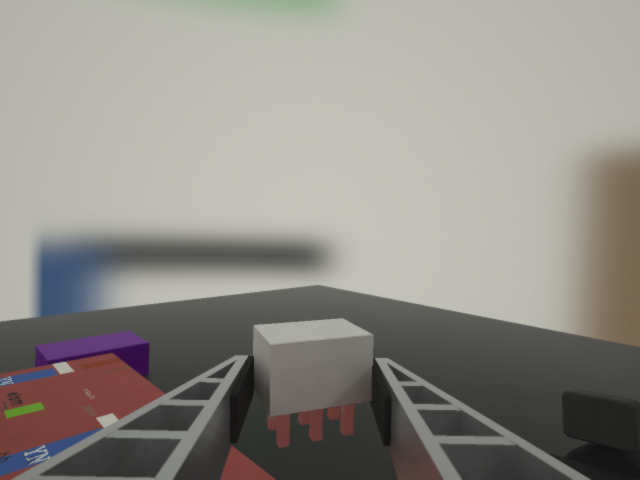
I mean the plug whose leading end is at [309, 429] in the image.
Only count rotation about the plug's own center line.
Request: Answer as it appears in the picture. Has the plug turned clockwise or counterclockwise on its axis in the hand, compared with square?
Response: Counterclockwise

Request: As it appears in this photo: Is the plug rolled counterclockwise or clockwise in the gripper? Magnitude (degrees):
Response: Counterclockwise, 21°

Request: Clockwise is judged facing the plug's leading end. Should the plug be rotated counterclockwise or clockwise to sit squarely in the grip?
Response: Counterclockwise

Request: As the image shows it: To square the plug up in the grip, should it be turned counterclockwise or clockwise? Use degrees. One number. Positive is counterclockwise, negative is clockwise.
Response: -21
